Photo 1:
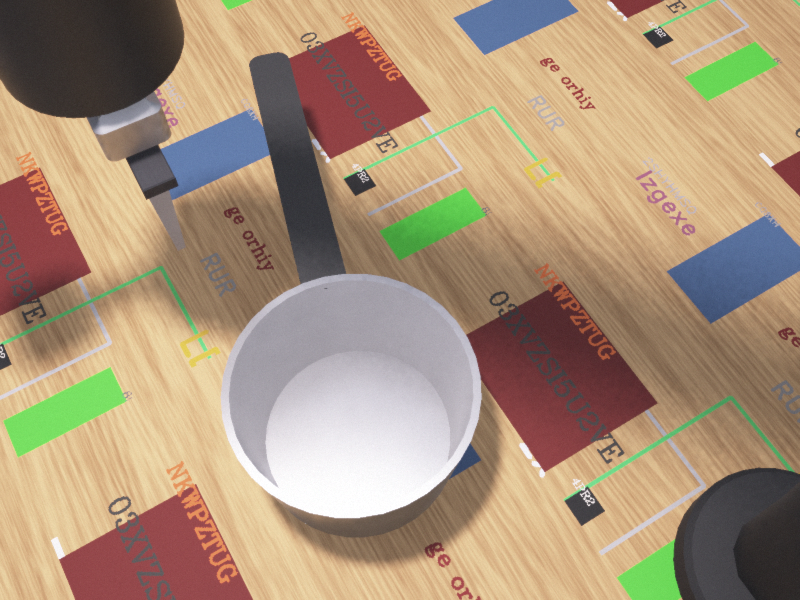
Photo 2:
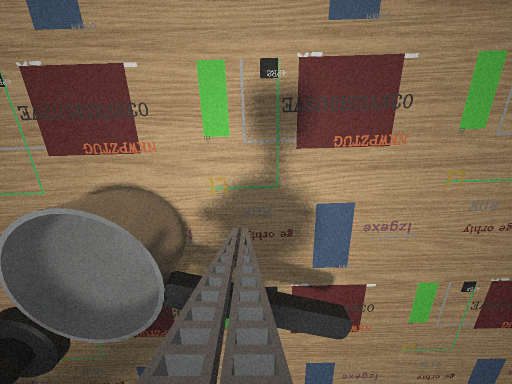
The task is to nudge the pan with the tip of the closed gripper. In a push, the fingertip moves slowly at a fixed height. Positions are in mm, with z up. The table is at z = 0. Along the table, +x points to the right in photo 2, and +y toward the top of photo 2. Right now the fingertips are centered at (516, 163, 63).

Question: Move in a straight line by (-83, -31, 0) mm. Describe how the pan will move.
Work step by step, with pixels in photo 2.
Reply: The push goes from (240, 230) to (126, 269).
In photo 2, it goes mostly left.
The center of mass is at (131, 253). Projected to the push's height, it's at (105, 279).
The push's line passes through the center of mass.
Pushing left, through the center of mass, slides it with almost no turn.
Answer: It slides along with almost no turn.

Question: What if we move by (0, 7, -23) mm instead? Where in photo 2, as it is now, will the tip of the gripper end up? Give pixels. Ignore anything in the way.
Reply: (242, 208)

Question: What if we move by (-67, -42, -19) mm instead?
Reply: (162, 265)

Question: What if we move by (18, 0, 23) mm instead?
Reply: (268, 249)

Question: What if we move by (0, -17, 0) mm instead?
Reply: (240, 252)
